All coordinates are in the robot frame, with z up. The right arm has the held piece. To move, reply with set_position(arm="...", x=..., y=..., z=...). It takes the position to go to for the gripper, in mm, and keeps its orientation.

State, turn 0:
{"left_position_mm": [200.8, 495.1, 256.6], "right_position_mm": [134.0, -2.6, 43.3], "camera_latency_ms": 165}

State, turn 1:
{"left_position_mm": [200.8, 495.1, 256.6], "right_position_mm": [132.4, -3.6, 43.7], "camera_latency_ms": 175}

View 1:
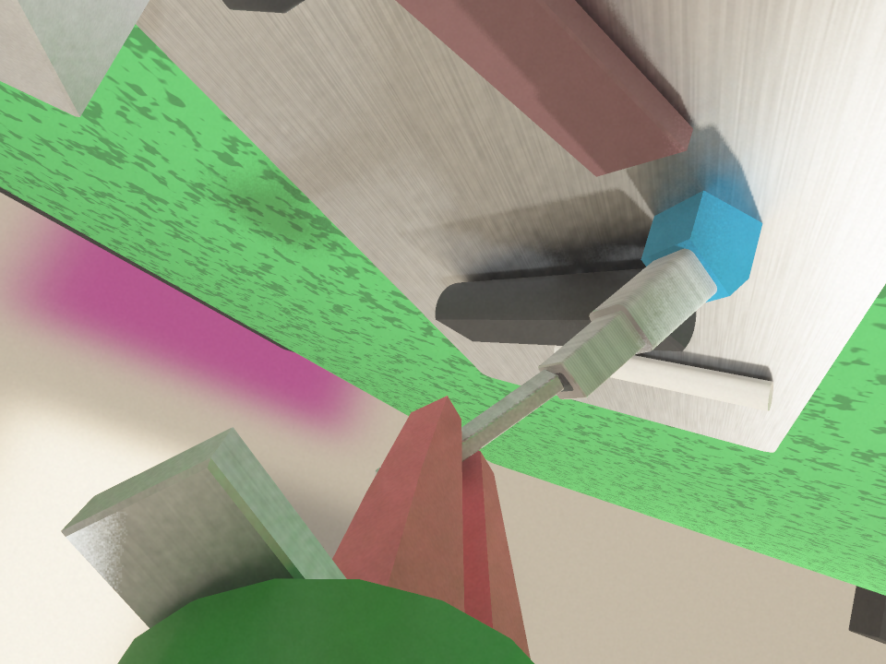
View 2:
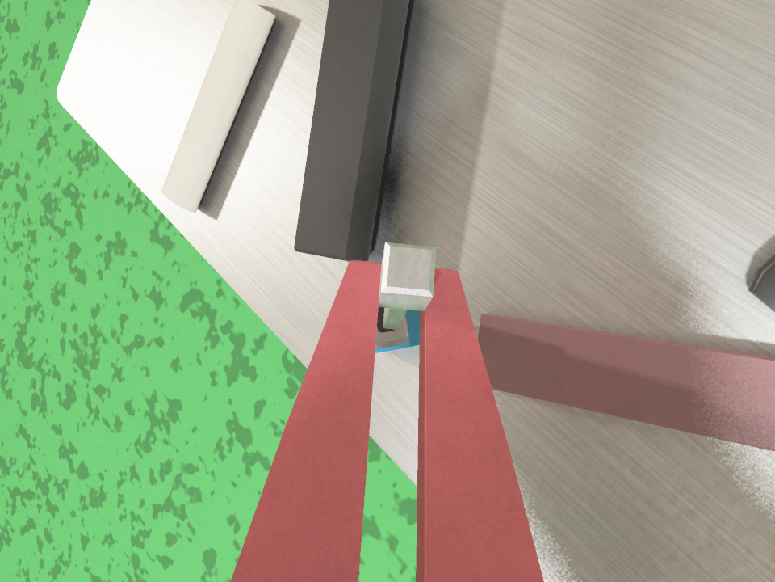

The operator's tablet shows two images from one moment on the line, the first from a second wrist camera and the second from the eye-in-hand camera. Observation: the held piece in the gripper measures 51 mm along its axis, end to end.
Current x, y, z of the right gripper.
[132.4, -3.6, 43.7]
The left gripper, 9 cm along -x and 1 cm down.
set_position(arm="left", x=110.8, y=495.1, z=246.6)
